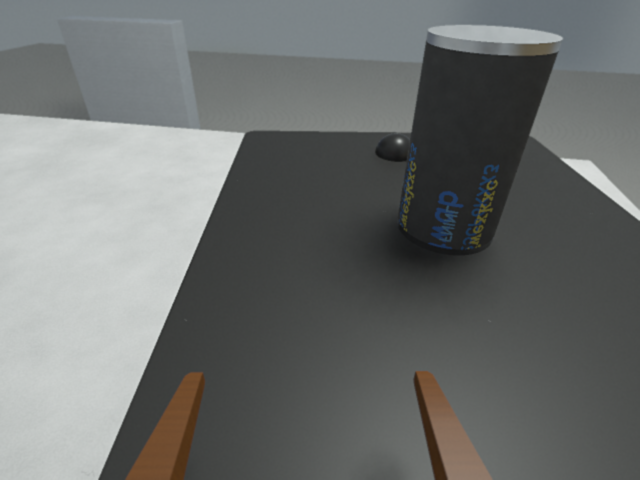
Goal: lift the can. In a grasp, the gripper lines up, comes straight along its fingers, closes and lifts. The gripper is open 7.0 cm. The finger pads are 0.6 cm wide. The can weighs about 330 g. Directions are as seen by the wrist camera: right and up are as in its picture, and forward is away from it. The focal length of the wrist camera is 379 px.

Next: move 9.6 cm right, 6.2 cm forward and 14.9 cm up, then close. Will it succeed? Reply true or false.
false
